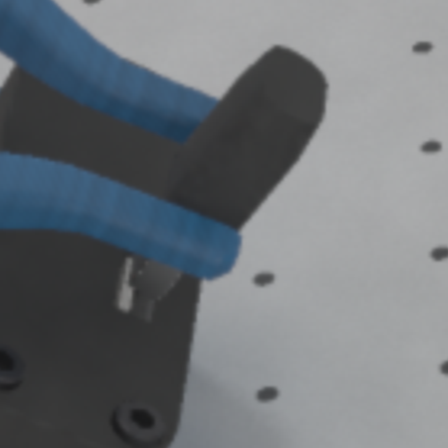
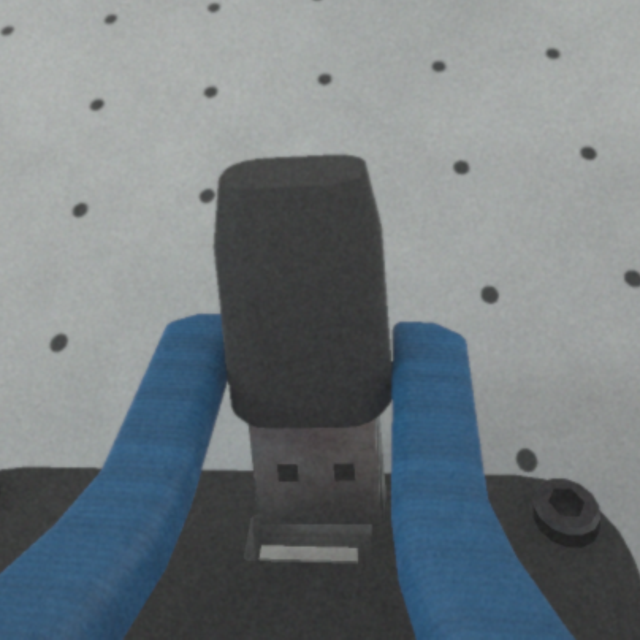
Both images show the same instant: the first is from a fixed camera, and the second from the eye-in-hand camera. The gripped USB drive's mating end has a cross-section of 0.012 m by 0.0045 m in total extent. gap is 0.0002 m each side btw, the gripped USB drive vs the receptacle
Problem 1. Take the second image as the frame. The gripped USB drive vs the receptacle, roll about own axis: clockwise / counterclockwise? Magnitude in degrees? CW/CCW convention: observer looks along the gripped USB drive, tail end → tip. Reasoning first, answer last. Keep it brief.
Across its tip, its midline runs from (262, 507) to (385, 507)
Matched to the receptacle, that would run from (262, 508) to (385, 506)
So it's rolled about 1° clockwise
=> Clockwise, 1°
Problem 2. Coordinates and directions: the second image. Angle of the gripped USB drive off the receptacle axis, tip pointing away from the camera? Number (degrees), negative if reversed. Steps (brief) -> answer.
Tip at (323, 507)
30 mm back along its center line: (296, 213)
If it were straight, that would be at (306, 228)
The difference has a component of 17.2 px farther from the camera
At about 5.48 px/mm, that's 17.2 / 5.48 = 3.1 mm
Its tail end leans asin(3.1 / 30) = 6° that way, so its tip points closer to the camera
=> -6
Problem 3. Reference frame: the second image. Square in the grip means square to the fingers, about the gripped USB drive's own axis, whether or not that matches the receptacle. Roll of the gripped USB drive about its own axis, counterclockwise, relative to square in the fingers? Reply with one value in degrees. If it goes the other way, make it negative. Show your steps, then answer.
Across its tip, its midline runs from (262, 507) to (385, 507)
Square in the fingers, that would run from (262, 507) to (385, 507)
So it's rolled about 0°
=> 0
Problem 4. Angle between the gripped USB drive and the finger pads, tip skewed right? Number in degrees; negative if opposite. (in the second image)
+4
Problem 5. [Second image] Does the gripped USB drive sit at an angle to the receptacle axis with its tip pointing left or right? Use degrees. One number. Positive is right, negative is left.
+1
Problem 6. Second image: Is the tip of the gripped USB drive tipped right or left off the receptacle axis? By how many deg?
Right, 1°
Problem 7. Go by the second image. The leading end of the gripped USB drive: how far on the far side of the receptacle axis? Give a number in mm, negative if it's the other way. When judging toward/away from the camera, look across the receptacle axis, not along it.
-0.8
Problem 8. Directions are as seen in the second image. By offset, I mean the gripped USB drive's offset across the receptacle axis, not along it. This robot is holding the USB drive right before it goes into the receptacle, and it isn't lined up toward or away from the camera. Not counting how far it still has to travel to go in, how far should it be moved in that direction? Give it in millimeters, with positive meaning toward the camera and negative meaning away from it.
-0.8 mm
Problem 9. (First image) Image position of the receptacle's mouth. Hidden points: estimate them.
(137, 282)
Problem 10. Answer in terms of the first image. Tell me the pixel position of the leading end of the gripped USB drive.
(147, 265)
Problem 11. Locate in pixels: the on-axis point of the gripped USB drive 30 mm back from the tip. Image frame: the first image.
(277, 106)
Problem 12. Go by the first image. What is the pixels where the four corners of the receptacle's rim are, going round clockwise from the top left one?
(125, 243), (161, 259), (150, 322), (113, 306)
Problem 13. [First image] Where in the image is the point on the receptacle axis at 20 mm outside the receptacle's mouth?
(207, 175)
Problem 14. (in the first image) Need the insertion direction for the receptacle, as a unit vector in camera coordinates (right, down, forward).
[-0.56, 0.63, 0.54]
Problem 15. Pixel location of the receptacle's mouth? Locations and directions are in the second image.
(309, 538)
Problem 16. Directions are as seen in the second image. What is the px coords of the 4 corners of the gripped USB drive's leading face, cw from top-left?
(267, 489), (385, 489), (384, 526), (258, 526)
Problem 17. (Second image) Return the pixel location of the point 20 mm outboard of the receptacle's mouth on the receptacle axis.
(297, 367)
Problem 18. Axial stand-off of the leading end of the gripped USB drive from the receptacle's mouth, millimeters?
4.5 mm
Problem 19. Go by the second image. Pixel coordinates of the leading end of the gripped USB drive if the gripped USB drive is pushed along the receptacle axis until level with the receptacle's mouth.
(325, 544)
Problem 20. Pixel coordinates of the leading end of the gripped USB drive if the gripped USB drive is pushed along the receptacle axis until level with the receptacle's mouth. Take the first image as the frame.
(131, 289)
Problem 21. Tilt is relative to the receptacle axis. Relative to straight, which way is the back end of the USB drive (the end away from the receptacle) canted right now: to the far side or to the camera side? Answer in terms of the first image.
Far side
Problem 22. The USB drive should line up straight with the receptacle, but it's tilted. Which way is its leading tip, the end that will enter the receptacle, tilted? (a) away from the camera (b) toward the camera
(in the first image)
b
